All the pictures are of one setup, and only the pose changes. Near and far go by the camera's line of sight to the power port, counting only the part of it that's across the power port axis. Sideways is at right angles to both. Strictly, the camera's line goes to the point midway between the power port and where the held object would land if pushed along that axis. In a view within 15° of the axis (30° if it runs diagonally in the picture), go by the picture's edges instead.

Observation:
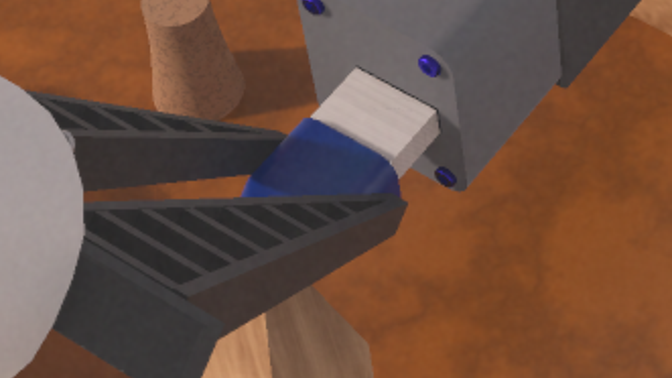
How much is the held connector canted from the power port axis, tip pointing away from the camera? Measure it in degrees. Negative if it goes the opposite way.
0

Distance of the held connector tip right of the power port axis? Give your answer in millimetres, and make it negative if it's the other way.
0

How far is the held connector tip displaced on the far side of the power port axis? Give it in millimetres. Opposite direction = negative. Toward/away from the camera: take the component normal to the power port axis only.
0

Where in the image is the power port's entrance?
(400, 106)

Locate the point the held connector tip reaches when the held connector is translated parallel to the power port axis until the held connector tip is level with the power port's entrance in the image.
(400, 106)

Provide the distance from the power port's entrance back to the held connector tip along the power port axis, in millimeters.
0

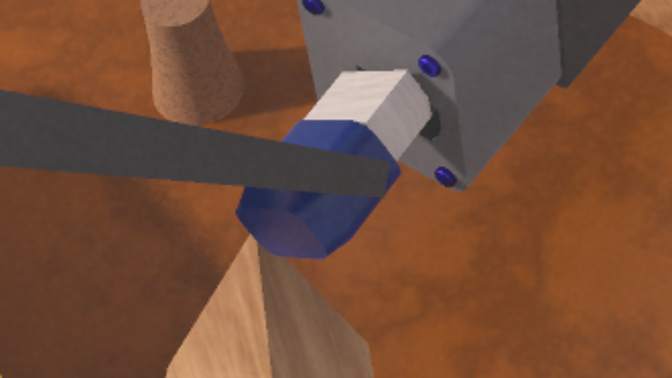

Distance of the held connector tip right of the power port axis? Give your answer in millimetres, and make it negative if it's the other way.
-3

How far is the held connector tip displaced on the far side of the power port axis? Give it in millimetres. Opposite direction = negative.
-6

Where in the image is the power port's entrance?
(400, 106)

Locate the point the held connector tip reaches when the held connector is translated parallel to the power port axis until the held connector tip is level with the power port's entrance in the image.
(397, 87)

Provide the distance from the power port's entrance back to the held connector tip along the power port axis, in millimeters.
2

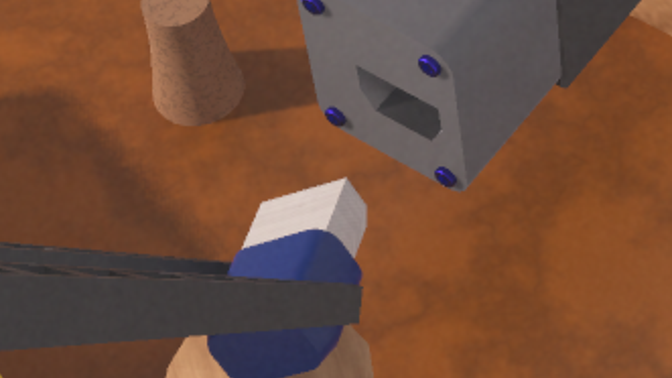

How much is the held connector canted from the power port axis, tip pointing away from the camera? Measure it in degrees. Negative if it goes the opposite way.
23

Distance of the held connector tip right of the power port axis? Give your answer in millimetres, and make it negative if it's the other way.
2

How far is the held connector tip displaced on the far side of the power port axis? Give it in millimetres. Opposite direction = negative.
4

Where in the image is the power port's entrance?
(400, 106)

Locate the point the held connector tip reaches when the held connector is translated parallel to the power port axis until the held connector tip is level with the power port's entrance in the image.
(402, 120)

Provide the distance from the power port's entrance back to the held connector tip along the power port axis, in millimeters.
29

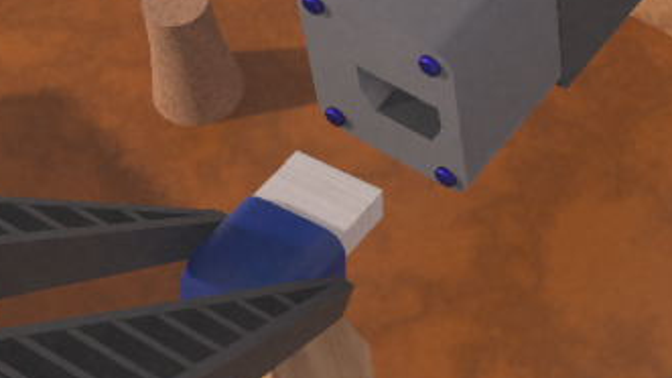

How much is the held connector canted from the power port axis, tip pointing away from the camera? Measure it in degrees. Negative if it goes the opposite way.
11

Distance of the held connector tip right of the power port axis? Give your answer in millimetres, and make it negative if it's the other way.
3

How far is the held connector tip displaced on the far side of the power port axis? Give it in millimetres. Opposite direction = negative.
4

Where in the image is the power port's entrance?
(400, 106)

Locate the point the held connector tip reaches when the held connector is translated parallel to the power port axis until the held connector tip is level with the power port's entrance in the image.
(403, 120)

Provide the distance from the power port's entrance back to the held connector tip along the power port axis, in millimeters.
23

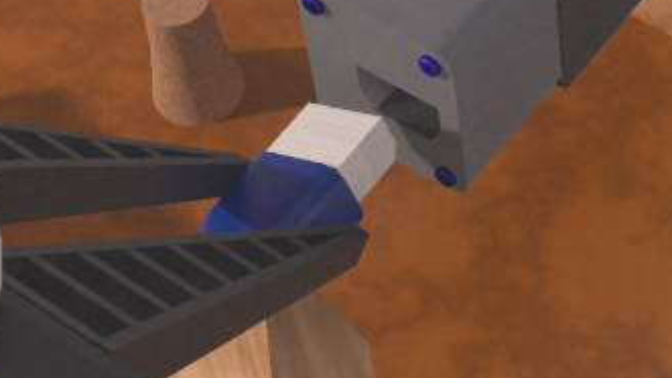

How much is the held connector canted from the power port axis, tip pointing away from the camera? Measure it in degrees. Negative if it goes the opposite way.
2

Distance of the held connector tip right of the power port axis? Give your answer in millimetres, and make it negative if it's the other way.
-3

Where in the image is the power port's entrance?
(400, 106)

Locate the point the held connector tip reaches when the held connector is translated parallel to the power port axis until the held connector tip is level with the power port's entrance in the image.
(387, 99)

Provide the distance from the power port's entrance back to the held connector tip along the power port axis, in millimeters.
10

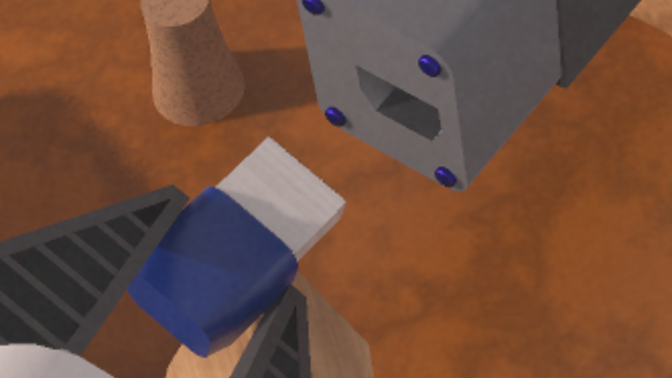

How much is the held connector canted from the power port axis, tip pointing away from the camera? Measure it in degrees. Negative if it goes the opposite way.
0

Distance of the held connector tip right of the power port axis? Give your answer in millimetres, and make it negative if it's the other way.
-5

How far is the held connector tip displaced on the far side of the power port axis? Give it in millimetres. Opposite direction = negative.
3

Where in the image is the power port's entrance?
(400, 106)

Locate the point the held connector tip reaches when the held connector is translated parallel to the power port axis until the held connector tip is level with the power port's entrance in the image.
(380, 97)

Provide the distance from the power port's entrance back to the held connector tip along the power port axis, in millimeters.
27

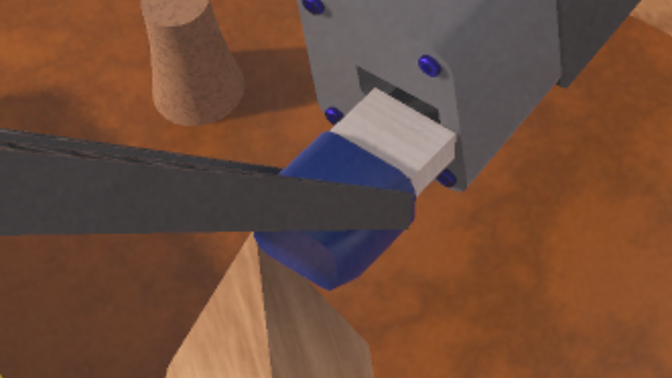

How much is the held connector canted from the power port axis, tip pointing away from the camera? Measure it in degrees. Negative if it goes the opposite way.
7

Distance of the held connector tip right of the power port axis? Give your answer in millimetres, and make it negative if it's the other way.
6

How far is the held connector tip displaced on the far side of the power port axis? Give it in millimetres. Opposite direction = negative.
2

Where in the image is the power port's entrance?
(400, 106)

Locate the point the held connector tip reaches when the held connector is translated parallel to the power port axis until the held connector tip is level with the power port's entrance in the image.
(417, 127)

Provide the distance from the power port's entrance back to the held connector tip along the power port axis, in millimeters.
1

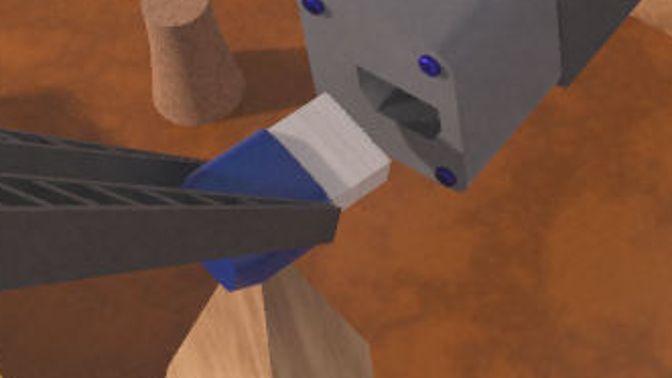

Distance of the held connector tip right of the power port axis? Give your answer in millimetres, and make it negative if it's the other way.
-2

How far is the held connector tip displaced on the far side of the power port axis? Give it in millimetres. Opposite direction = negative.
3

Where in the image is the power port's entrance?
(400, 106)

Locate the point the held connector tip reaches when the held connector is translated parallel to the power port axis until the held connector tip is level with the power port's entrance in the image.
(388, 105)

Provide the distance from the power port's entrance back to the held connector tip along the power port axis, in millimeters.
12
